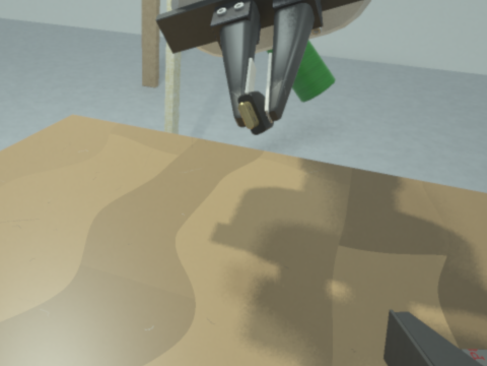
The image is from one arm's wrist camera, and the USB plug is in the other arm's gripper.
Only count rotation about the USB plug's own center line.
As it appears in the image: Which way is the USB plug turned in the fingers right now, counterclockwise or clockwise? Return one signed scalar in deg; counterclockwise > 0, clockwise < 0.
12
